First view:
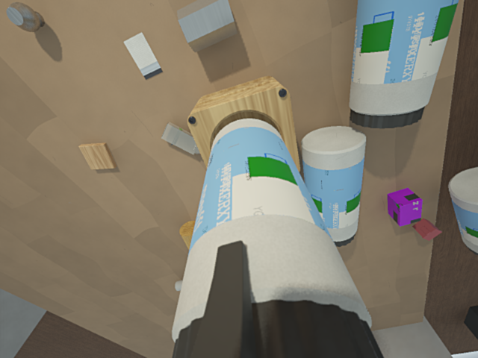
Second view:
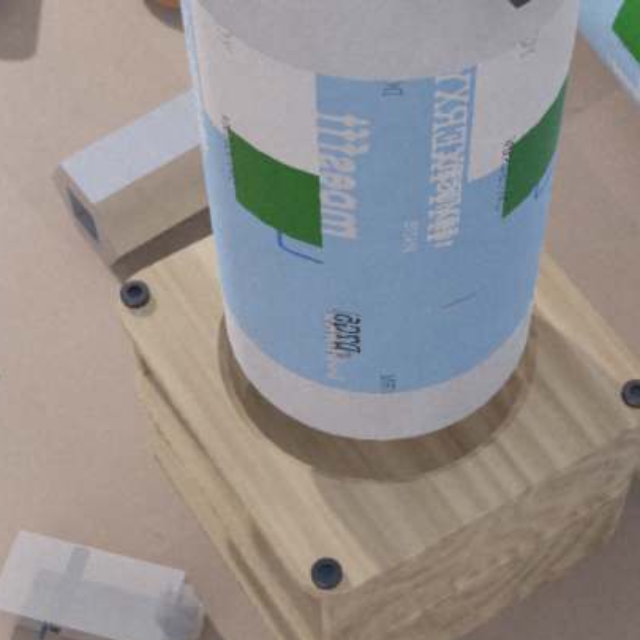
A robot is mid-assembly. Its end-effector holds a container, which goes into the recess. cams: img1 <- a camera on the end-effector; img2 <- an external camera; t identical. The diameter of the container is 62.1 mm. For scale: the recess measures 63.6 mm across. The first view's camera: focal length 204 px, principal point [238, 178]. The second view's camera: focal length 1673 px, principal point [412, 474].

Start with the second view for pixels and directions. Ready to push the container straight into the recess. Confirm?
Yes. It's lined up and straight, so guide it straight in.
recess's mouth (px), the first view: [247, 147]
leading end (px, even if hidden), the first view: [247, 153]
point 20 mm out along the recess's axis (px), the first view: [248, 158]
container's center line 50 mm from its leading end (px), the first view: [252, 188]
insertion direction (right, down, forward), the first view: [-0.02, -0.56, 0.83]
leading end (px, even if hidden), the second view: [378, 311]
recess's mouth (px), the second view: [377, 342]
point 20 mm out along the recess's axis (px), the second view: [378, 289]
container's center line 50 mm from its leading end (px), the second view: [379, 158]
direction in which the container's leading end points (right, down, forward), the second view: [-0.02, 0.46, 0.89]
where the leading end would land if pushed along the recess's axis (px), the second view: [378, 343]
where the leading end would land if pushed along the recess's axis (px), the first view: [247, 147]
